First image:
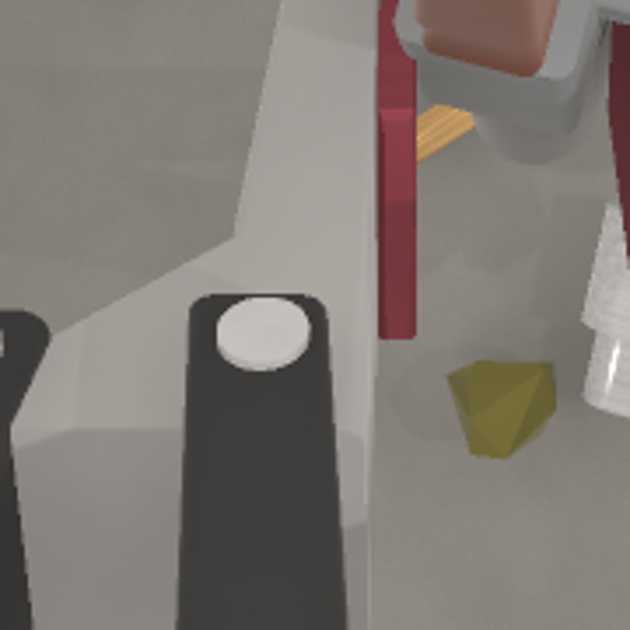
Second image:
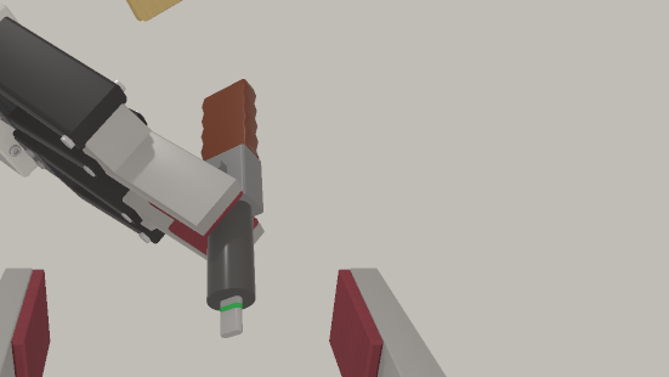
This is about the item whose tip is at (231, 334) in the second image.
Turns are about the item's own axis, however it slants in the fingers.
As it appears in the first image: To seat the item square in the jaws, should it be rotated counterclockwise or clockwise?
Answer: Counterclockwise
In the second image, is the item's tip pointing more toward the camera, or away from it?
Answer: Toward
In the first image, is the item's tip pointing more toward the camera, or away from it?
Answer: Away
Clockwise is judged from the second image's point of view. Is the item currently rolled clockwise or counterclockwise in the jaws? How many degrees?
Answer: Counterclockwise, 16°
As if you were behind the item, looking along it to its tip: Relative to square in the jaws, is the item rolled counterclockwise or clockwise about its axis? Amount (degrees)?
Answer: Clockwise, 16°
